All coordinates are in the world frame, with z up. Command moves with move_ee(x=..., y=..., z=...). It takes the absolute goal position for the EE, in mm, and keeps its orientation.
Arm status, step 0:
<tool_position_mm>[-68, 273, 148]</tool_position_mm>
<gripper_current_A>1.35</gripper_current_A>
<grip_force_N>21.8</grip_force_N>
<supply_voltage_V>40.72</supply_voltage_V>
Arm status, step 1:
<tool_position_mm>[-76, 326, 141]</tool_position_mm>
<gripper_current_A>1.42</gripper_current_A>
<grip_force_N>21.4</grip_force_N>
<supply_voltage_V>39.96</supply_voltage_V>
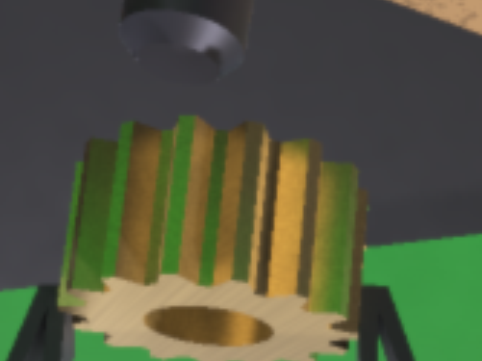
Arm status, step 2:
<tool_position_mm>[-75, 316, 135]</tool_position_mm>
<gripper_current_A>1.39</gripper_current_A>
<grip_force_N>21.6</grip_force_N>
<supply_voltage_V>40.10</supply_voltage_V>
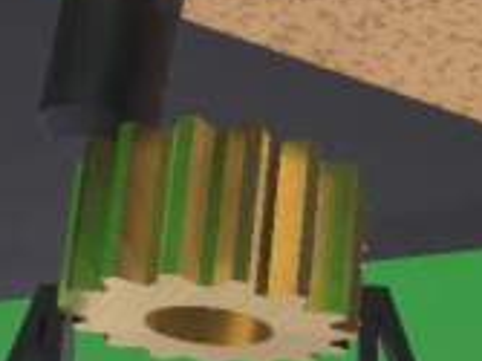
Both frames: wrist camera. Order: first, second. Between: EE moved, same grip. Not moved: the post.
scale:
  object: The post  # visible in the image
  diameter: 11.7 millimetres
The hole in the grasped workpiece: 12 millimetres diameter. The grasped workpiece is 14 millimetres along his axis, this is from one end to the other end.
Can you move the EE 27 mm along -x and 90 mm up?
move_ee(x=-102, y=316, z=225)
